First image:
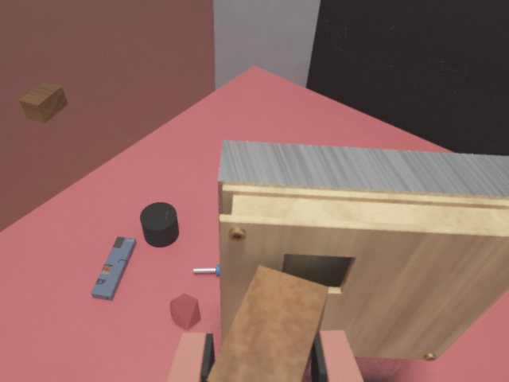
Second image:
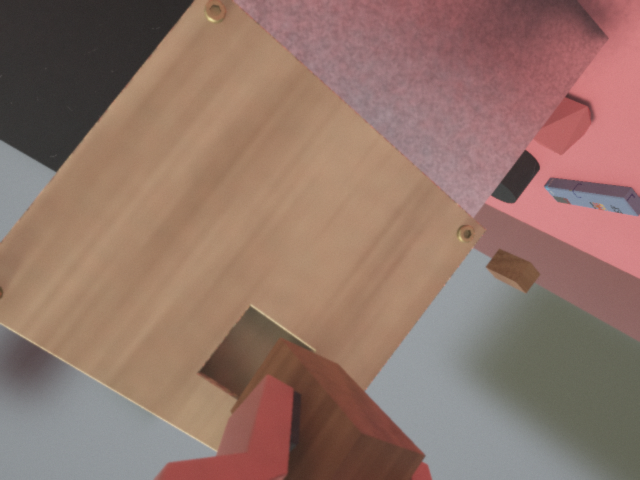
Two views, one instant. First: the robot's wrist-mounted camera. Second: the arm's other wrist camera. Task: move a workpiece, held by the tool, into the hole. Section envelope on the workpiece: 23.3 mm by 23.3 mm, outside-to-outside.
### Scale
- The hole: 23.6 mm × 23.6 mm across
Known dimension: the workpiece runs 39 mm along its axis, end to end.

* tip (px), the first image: [291, 295]
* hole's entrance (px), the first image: [314, 275]
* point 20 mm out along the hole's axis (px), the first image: [319, 330]
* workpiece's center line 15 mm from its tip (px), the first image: [277, 334]
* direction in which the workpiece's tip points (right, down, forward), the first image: [0.37, -0.67, 0.65]
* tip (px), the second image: [286, 386]
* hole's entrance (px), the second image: [257, 361]
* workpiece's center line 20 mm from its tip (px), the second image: [322, 433]
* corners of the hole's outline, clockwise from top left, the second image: [250, 305], [314, 350], [264, 415], [198, 373]
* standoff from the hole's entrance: 7.8 mm
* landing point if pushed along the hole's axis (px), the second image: [281, 375]
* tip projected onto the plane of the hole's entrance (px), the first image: [290, 274]
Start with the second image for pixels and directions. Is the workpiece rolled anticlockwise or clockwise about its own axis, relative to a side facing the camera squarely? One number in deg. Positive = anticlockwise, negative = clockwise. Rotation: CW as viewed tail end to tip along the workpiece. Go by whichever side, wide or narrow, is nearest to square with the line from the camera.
23
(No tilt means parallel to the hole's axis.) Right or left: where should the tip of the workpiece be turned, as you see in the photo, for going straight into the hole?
right
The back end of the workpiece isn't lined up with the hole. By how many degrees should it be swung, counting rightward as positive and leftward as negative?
-10°
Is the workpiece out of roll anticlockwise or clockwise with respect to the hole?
anticlockwise
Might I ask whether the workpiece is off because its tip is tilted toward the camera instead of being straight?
Yes
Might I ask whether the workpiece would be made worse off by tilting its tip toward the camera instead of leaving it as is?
Yes
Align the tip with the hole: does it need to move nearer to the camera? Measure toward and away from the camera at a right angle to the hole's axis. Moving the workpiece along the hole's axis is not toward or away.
yes
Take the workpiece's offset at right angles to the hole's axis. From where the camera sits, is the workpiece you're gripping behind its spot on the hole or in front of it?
Behind
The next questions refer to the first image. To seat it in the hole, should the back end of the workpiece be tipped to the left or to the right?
right
